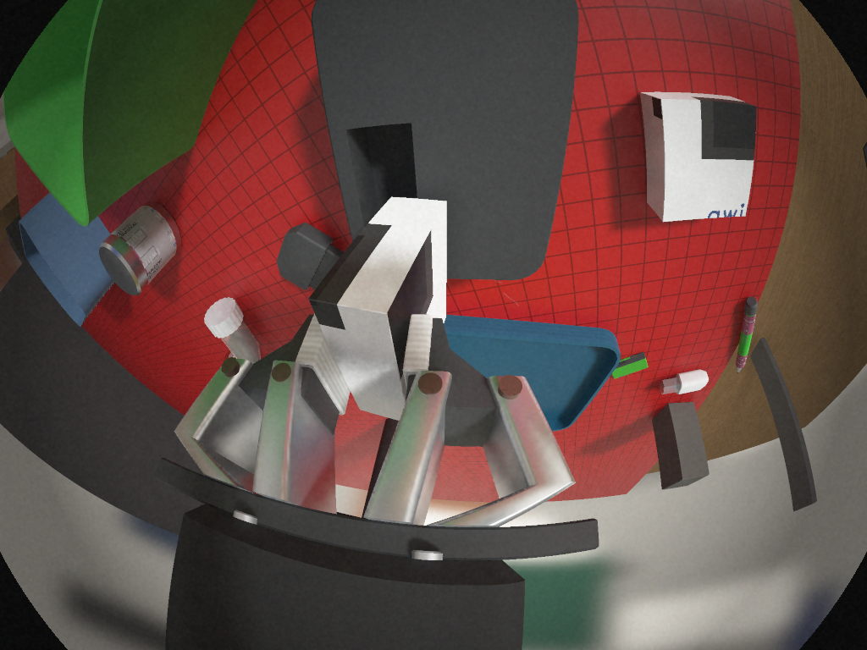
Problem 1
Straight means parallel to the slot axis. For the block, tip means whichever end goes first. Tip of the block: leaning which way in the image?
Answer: Right
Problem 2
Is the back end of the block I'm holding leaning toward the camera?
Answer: No.
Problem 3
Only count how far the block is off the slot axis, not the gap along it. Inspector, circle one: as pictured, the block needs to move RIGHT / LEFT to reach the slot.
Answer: Left
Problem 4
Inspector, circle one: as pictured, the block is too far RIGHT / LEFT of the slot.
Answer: Right
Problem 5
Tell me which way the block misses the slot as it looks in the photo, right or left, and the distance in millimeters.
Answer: Right, 16 millimeters
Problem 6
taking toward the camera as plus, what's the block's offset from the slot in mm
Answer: -18 mm
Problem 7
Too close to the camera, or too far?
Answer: Too far.
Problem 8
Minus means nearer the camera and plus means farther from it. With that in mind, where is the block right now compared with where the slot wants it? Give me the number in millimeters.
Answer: +18 mm
